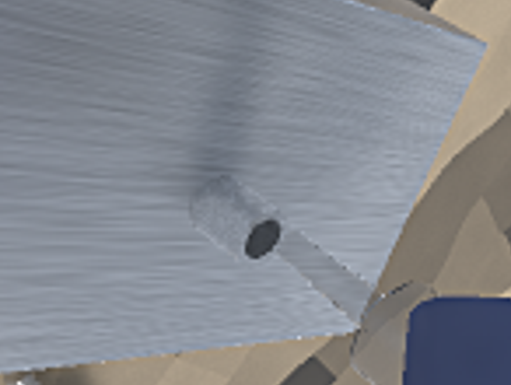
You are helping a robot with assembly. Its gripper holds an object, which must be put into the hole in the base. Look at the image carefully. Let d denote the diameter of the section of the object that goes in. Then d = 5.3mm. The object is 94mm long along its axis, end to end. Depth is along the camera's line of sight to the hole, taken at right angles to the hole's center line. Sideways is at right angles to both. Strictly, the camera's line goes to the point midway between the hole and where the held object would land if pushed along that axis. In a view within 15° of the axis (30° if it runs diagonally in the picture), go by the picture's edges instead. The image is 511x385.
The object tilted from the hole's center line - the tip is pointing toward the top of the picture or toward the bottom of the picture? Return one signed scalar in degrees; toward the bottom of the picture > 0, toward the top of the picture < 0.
-2

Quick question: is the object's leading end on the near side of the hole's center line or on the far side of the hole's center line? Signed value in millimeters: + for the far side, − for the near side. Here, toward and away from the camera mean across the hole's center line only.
0.9
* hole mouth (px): [263, 239]
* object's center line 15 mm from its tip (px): [365, 305]
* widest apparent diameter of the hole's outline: 46 px
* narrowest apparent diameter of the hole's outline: 27 px
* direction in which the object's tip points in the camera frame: [-0.74, -0.52, 0.44]
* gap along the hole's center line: 3.2 mm
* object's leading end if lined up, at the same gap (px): [279, 251]
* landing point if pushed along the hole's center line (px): [273, 232]
